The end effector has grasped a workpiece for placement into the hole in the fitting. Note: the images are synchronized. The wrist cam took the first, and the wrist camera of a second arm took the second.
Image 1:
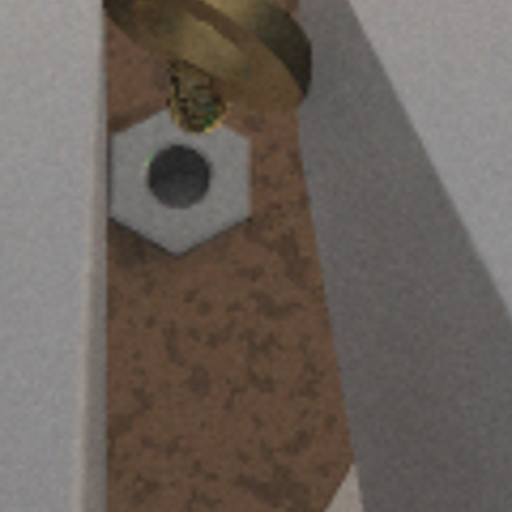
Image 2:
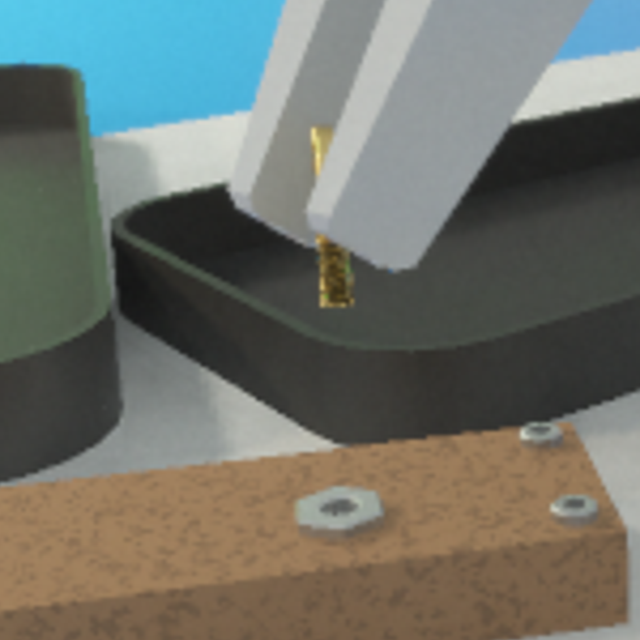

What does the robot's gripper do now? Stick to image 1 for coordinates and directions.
Move the workpiece 2 mm to the left and 3 mm further from the camera. Then push it straight in.
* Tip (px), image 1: (197, 106)
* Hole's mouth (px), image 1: (178, 174)
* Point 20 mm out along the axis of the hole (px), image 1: (173, 90)
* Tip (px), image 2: (338, 303)
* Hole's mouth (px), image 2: (339, 505)
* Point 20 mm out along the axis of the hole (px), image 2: (328, 357)
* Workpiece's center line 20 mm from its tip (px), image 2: (324, 147)
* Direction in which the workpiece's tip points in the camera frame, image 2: [0.05, 0.97, 0.24]
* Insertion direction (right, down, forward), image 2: [0.03, 0.96, 0.26]
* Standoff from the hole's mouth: 26 mm
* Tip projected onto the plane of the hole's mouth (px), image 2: (351, 493)
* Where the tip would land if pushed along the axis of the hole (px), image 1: (200, 213)
